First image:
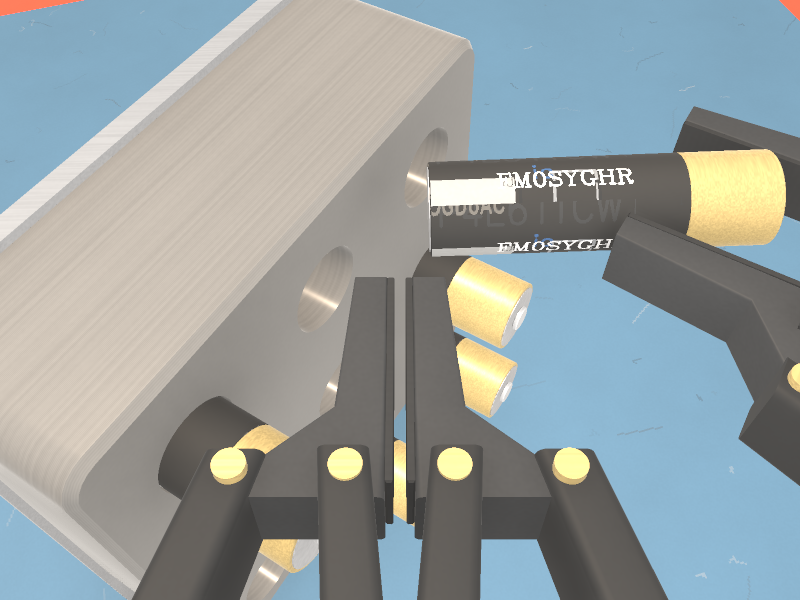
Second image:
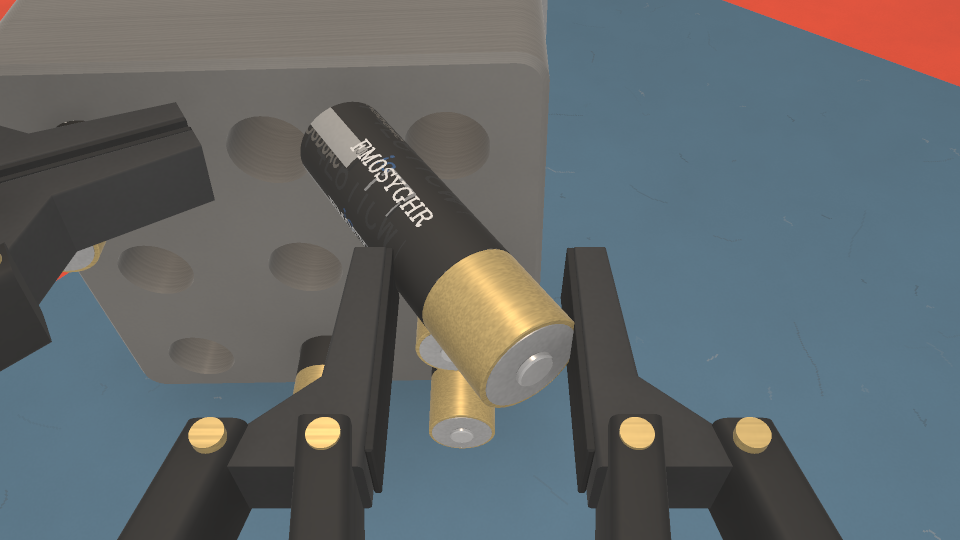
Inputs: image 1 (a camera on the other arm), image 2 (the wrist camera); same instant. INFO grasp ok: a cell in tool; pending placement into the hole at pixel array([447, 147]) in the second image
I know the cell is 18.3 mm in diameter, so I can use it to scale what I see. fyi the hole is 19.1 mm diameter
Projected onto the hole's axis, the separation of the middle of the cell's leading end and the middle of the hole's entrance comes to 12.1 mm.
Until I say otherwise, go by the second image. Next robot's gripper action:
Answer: Tilt the cell's rear end 32.0° to the left and 7.9° away from the viewer, pivoting on its tip. Shift the cell 21.7 mm to the right and 7.9 mm away from the viewer. Then push it straight in.
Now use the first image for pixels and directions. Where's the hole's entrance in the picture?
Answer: (426, 168)
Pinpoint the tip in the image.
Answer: (428, 209)
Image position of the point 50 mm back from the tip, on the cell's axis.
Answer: (686, 200)
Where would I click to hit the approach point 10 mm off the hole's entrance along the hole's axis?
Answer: (465, 184)
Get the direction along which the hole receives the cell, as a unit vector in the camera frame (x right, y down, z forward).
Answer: [-0.85, -0.42, 0.32]
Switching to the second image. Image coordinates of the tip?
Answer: (342, 141)
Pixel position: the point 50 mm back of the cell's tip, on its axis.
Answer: (478, 302)
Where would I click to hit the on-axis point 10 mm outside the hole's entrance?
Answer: (445, 177)
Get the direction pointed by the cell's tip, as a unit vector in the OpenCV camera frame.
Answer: [-0.54, -0.62, 0.57]
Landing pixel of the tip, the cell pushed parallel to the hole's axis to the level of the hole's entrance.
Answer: (349, 104)
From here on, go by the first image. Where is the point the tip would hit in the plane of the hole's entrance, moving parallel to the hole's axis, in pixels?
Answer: (376, 186)
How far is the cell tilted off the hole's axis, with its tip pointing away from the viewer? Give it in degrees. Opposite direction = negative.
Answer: -21.6
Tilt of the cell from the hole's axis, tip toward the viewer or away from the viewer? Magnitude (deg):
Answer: Toward, 21.6°
